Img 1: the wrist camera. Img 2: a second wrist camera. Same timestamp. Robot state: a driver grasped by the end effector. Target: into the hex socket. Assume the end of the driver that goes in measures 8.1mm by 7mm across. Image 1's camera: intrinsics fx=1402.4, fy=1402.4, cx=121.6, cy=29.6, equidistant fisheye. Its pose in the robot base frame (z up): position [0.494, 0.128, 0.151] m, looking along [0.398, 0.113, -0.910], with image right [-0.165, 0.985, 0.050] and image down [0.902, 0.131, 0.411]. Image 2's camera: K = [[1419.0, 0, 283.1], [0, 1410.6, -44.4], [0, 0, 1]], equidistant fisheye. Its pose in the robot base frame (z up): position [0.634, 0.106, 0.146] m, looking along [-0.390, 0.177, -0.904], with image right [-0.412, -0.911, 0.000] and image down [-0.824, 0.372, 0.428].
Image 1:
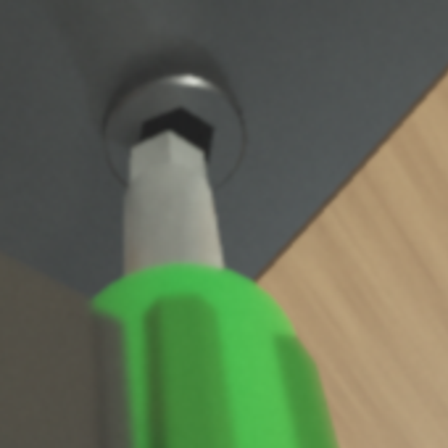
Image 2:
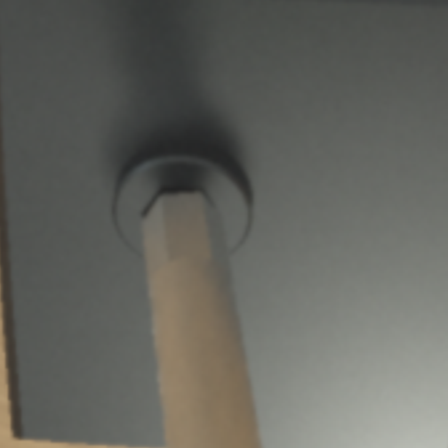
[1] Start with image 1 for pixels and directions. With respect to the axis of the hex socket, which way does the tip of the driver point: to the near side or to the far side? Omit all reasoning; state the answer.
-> Far side

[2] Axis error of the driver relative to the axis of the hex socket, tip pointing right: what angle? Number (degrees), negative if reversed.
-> 1

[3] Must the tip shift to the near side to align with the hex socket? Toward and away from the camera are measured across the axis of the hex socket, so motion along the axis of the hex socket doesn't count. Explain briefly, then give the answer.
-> Image 1: tip at (165, 168), hex socket at (175, 143)
Image 2: tip at (181, 216), hex socket at (181, 216)
Let g be the gap along the axis, d the offset away from image 1's camera, and s the offset to the right in image 1
s ≈ -1.4 mm
In image 1 it looks 2.3 mm out along the axis: 0.49 g + 0.87 d + 0.01 s = 2.3
In image 2 it looks 0.0 mm out along the axis: 0.59 g - 0.52 d + 0.62 s = 0.0
Solving: g = 2.5 mm, d = 1.2 mm
=> Yes
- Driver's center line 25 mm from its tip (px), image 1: (173, 266)
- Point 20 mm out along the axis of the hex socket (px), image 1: (194, 251)
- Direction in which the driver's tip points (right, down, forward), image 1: [0.00, -0.23, 0.97]
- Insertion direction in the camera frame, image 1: [-0.05, -0.41, 0.91]
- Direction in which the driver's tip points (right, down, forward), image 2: [-0.15, -0.53, 0.83]
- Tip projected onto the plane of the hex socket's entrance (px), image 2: (183, 201)
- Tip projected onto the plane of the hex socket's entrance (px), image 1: (163, 155)

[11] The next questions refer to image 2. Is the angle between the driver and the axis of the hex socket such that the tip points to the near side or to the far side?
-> Near side

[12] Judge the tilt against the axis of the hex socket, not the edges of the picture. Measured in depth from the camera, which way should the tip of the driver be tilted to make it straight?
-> Away from the camera
